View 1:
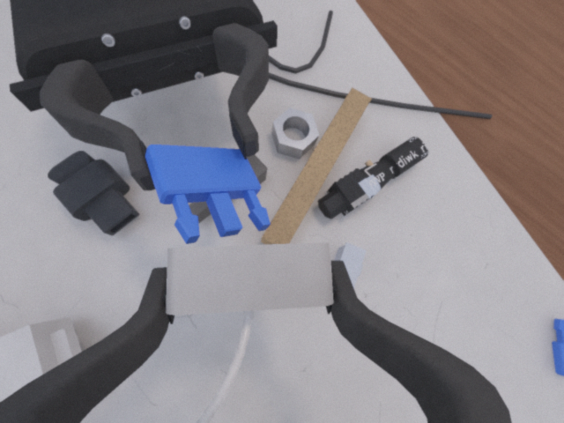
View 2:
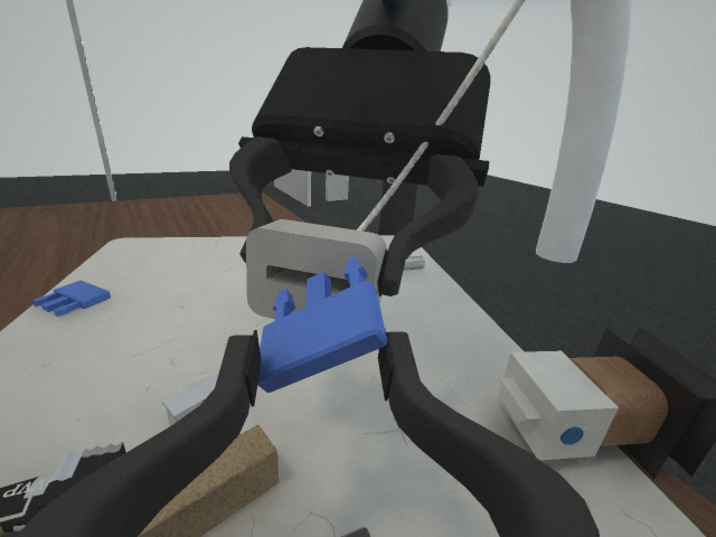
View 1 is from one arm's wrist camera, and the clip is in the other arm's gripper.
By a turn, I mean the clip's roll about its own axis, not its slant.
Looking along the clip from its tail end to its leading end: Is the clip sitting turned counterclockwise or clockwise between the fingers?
Counterclockwise

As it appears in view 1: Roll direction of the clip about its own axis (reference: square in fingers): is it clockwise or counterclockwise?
Clockwise
